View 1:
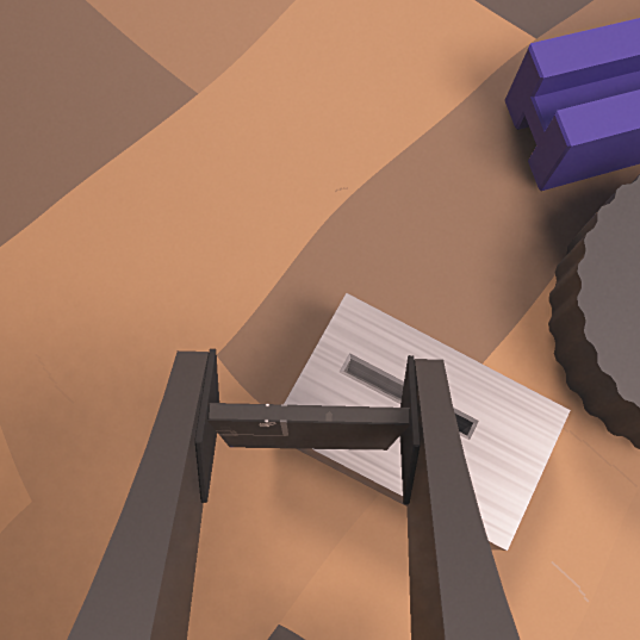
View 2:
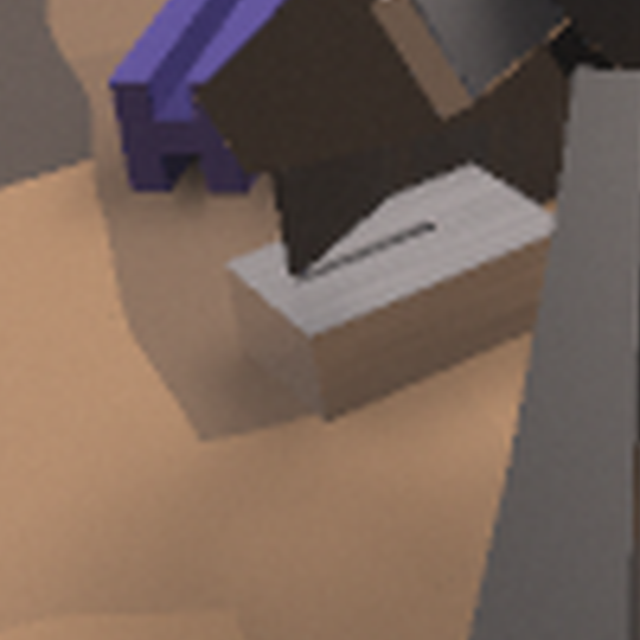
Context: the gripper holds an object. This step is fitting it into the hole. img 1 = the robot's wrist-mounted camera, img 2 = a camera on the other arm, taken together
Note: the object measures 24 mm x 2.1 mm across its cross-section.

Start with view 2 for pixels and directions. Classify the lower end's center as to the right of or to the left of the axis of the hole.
left
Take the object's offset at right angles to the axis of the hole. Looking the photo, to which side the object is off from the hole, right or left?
Left
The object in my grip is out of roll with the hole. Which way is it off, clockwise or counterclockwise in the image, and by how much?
Counterclockwise, by 26°.
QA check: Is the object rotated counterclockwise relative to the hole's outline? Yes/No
Yes
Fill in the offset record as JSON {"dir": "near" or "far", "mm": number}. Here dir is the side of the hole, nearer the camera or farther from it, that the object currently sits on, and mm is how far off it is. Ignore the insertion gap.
{"dir": "near", "mm": 19.3}
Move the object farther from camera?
Yes
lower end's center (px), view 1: (309, 442)
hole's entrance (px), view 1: (409, 396)
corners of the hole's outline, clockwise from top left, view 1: (351, 357), (474, 422), (467, 435), (343, 370)
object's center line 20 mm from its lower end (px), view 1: (310, 426)
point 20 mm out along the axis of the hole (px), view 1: (424, 376)
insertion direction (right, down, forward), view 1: [-0.16, 0.26, 0.95]
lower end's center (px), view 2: (342, 234)
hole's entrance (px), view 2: (365, 249)
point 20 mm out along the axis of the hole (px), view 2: (346, 131)
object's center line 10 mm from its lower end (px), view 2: (332, 172)
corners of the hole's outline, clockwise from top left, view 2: (291, 274), (428, 218), (437, 224), (299, 281)
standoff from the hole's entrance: 13.9 mm
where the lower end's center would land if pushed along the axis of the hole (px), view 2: (357, 318)
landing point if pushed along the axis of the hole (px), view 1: (309, 450)
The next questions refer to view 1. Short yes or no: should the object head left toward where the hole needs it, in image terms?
No
